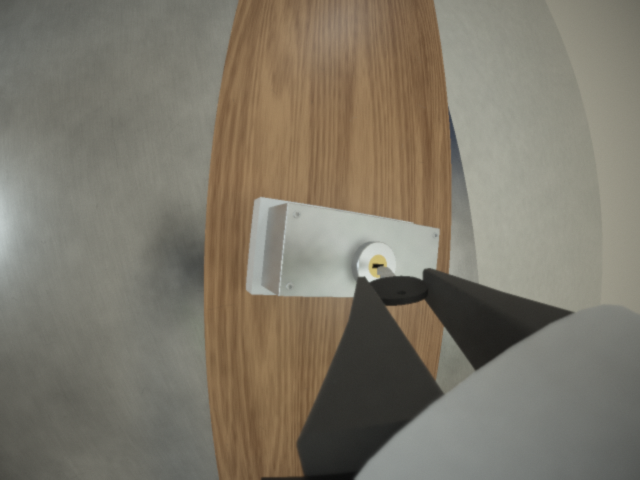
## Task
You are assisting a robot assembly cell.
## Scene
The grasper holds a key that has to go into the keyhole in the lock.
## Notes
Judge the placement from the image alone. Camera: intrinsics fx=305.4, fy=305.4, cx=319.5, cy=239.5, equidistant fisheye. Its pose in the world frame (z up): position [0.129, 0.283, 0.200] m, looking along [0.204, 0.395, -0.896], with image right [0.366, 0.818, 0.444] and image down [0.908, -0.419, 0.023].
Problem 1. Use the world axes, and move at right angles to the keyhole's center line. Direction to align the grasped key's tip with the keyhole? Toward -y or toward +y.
+y

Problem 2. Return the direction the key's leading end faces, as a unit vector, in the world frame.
[0.01, 0.45, -0.89]

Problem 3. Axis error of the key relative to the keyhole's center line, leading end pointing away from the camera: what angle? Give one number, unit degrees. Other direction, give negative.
+23

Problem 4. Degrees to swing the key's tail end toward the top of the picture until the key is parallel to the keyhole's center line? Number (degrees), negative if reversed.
+14

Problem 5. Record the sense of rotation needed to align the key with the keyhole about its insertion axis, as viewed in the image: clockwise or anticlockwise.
clockwise

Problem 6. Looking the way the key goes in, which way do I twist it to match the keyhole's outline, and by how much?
Clockwise, 14°

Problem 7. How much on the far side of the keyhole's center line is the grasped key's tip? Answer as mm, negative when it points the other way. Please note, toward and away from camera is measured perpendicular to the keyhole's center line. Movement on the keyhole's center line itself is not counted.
-3.5

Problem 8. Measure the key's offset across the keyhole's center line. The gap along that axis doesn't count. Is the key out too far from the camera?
No

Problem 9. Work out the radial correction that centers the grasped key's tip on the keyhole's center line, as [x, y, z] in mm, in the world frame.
[1.1, 3.5, 0.0]
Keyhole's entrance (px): (378, 266)
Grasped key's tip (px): (380, 268)
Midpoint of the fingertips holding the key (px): (394, 287)
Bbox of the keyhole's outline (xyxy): [371, 263, 383, 268]
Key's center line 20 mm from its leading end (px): (389, 280)
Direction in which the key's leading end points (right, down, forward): [-0.03, -0.20, 0.98]
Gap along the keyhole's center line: 7.6 mm
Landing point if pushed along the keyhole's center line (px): (372, 267)
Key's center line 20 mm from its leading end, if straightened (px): (404, 272)
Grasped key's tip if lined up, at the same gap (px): (386, 267)
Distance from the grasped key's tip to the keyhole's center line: 3.7 mm
